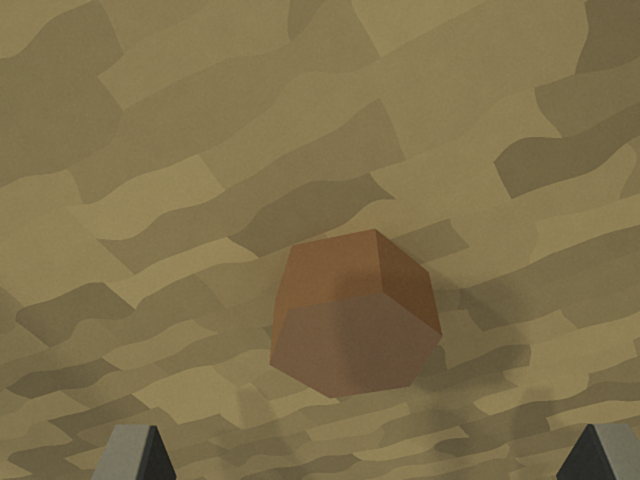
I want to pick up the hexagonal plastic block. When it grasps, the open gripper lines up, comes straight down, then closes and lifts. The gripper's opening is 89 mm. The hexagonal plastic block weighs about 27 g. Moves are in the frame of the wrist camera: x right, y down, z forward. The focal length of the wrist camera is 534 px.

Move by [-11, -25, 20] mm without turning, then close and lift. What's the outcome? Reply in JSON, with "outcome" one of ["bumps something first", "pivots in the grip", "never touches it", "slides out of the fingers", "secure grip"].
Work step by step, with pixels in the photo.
Open fingertips: [145, 323] and [489, 321]
Their height above the table: 16 mm
Way in: clear.
The fingers overlap it by 6 mm from their tips.
Width at the pads: 42 mm
Once gripped, the pads press on it about 5° from head-on.
Weight: about 27 g
Center of mass: [351, 317], 3 mm horizontally from the middle of where it's gripped
The pads can hold that.
Answer: {"outcome": "secure grip"}
